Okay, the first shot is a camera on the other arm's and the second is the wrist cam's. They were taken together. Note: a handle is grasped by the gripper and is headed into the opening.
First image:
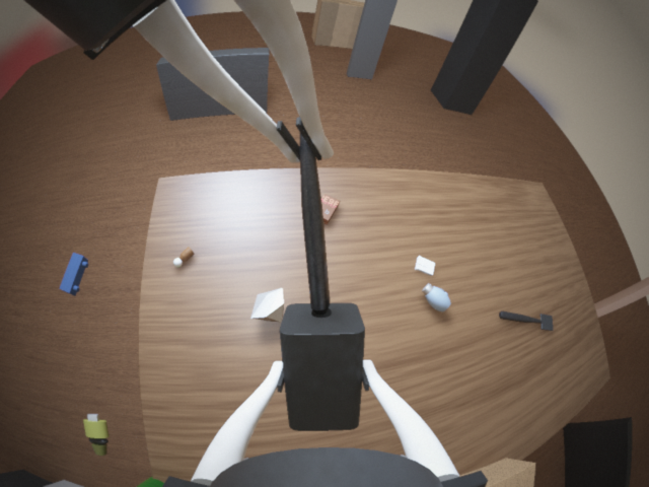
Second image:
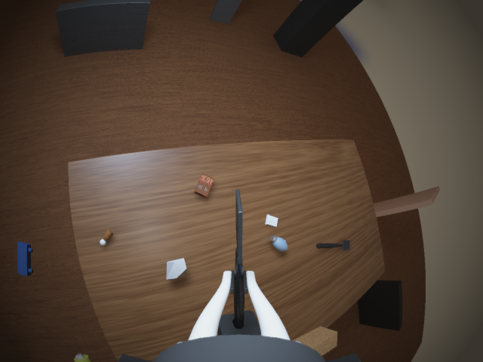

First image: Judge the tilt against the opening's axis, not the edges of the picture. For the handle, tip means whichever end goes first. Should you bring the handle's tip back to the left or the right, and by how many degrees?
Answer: The left, 4°
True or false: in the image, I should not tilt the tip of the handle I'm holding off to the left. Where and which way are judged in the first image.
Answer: False
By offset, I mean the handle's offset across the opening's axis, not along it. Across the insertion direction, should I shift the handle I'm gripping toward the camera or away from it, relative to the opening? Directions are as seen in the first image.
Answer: I should shift it away from the camera.
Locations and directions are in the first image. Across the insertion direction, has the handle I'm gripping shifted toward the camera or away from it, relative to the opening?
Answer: It has shifted toward the camera.
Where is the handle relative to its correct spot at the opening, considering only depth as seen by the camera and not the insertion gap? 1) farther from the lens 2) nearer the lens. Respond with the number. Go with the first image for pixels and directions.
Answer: 2
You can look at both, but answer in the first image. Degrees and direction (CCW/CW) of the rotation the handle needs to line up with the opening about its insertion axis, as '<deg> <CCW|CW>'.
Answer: 14 CCW
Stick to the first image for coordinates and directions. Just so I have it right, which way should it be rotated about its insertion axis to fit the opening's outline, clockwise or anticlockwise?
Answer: Anticlockwise
